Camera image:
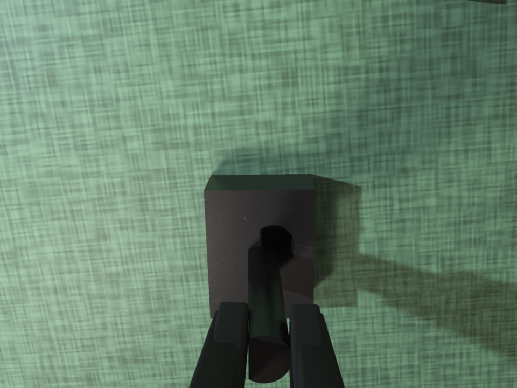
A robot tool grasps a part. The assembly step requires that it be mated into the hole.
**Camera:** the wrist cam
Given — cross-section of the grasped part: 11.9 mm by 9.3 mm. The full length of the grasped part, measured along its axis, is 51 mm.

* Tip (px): (259, 264)
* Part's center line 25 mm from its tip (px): (261, 303)
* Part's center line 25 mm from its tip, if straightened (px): (256, 303)

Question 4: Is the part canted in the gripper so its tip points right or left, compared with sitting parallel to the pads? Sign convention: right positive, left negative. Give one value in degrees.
-3.0
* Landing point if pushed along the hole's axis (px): (259, 263)

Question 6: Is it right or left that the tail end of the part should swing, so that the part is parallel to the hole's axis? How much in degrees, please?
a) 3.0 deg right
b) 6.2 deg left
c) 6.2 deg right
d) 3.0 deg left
d

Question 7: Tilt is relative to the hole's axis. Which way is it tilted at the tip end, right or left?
left
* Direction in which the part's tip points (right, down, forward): [-0.02, -0.28, 0.96]
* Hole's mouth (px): (273, 245)
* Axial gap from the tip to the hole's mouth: 0.5 mm

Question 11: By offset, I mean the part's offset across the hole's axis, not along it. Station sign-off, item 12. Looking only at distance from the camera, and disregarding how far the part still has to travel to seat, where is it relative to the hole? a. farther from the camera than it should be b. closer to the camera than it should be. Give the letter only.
a

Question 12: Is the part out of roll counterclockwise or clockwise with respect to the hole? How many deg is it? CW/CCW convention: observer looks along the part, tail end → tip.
2.0 deg clockwise
